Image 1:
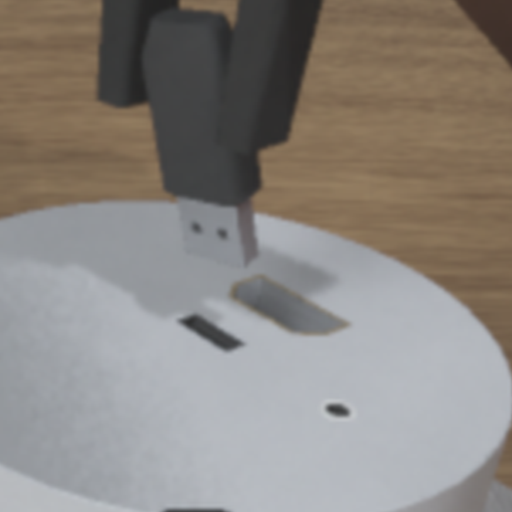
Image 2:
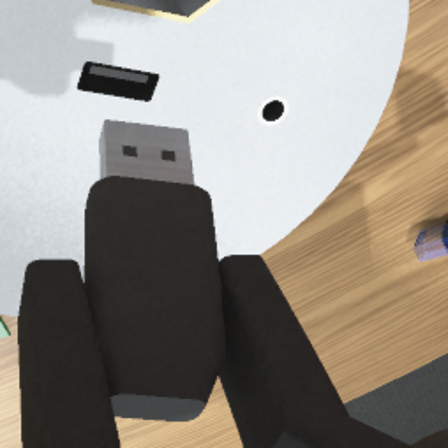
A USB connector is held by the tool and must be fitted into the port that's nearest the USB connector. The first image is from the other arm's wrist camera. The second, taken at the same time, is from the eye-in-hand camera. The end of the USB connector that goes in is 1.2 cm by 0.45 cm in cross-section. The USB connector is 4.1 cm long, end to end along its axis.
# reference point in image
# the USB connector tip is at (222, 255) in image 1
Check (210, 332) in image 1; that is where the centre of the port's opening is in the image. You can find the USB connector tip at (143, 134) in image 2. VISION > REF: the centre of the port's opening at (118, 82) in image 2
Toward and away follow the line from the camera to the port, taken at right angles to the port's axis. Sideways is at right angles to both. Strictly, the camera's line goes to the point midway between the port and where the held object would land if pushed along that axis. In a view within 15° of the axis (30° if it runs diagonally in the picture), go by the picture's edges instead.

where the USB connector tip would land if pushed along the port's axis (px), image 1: (210, 332)
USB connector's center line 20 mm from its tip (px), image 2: (150, 251)
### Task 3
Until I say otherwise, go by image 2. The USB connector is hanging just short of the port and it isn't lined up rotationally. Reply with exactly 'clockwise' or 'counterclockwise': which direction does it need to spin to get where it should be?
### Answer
clockwise
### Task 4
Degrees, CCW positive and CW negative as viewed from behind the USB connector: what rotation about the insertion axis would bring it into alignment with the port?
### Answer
-9°
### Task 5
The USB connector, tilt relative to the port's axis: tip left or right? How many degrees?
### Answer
15° right
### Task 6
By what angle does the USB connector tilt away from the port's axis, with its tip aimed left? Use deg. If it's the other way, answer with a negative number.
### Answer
-15
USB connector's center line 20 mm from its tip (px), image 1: (206, 143)
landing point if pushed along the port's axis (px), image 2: (118, 82)
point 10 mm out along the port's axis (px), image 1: (218, 279)
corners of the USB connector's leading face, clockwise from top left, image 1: (185, 254), (201, 241), (260, 256), (244, 269)
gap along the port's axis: 14.6 mm
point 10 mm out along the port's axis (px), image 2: (135, 116)
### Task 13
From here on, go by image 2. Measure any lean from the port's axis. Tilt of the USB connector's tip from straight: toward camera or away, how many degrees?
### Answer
Toward, 6°
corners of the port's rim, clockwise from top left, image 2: (85, 60), (160, 74), (150, 102), (75, 89)
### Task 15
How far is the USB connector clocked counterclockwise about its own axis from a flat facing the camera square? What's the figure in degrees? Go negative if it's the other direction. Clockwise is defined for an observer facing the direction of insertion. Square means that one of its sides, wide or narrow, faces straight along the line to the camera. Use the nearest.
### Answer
-15
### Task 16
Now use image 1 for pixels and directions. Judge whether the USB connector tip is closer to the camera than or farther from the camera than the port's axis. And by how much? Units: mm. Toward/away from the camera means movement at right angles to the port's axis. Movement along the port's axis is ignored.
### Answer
0.0 mm
